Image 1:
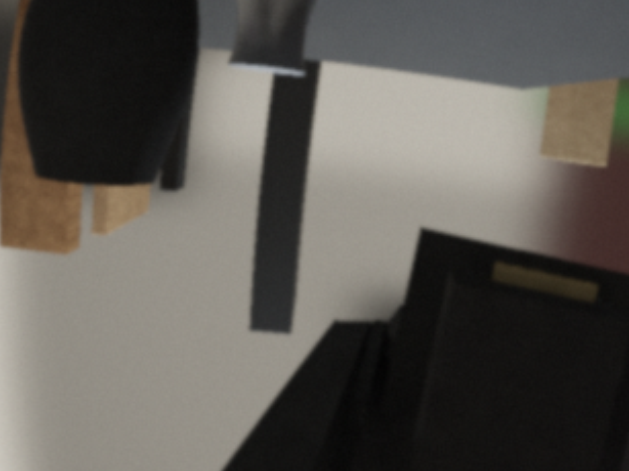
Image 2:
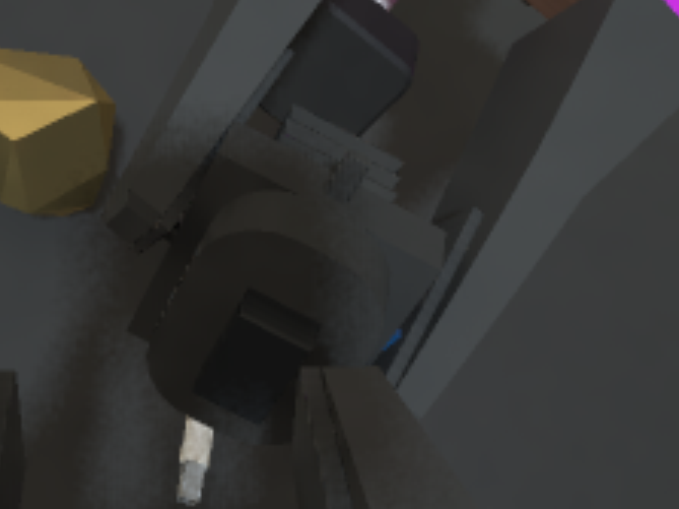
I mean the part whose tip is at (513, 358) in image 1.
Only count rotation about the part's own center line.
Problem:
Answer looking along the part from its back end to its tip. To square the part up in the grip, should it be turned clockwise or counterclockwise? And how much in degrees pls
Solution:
counterclockwise, 13°

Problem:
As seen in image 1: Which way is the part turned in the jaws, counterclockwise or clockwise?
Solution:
clockwise

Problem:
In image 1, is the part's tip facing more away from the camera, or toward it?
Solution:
away

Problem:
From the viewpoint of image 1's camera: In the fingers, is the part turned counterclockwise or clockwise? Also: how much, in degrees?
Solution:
clockwise, 13°

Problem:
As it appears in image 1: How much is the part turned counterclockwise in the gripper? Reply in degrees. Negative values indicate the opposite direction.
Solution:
-13
